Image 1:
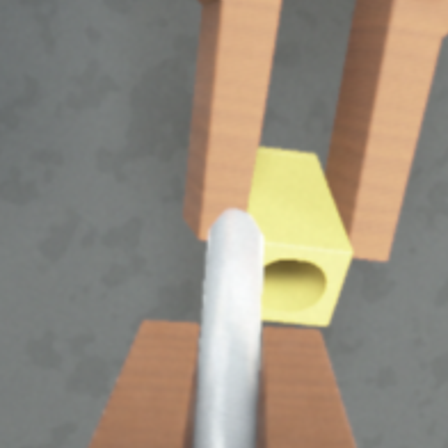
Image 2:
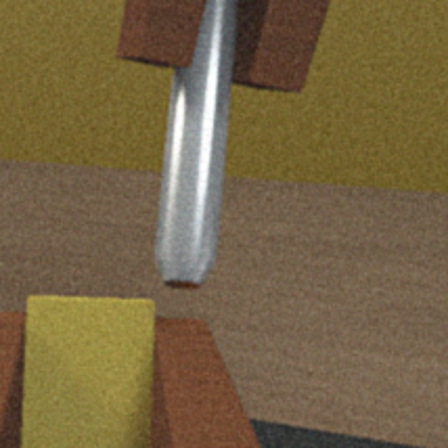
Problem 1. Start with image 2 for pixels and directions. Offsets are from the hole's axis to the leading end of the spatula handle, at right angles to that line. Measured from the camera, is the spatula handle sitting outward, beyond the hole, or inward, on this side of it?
Inward
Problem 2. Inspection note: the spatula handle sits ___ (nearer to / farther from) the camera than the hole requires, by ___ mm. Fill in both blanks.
Nearer to, 13.7 mm
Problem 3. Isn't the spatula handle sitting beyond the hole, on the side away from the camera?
No
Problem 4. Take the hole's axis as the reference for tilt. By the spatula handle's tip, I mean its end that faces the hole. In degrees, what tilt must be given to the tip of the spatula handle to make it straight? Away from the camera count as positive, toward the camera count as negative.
+16°
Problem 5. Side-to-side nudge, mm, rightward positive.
-14.3 mm
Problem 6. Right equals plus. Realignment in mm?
-14.3 mm
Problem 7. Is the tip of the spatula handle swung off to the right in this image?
No.
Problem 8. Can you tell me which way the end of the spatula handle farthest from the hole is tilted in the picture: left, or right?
Right
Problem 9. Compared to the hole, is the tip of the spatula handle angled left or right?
Left.
